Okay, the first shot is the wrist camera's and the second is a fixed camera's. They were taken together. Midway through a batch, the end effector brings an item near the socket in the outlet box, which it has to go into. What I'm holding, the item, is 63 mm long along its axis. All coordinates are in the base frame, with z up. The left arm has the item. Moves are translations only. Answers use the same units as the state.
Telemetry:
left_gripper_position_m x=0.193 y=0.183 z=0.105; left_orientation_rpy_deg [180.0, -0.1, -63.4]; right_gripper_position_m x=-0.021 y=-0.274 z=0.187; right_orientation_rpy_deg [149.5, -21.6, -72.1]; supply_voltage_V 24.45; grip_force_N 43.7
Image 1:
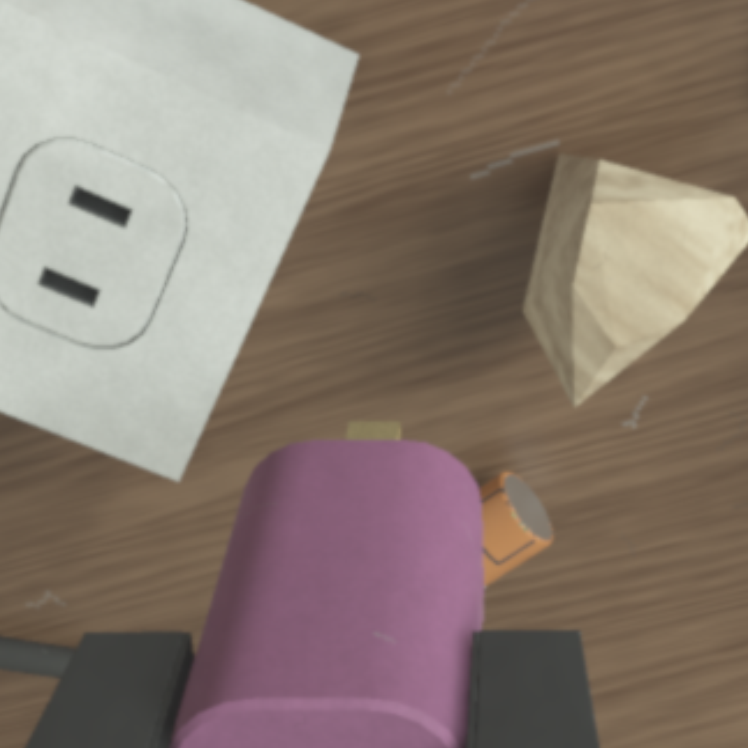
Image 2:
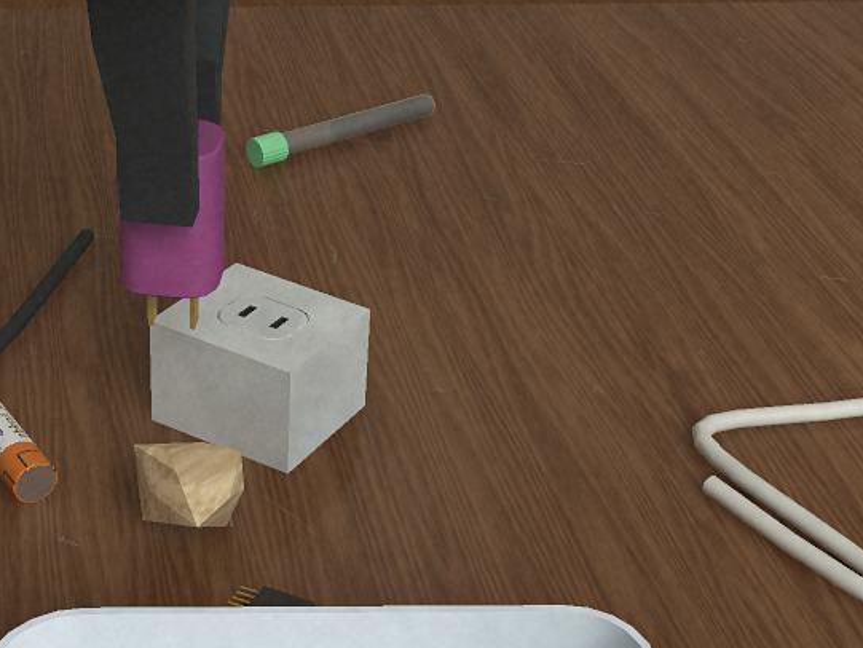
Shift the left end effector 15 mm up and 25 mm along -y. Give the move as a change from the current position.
x=0.000 y=-0.025 z=0.015
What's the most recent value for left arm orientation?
[180.0, -0.1, -63.4]
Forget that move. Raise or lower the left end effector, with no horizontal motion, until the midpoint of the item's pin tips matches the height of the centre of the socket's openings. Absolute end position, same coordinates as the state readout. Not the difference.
x=0.193 y=0.183 z=0.086
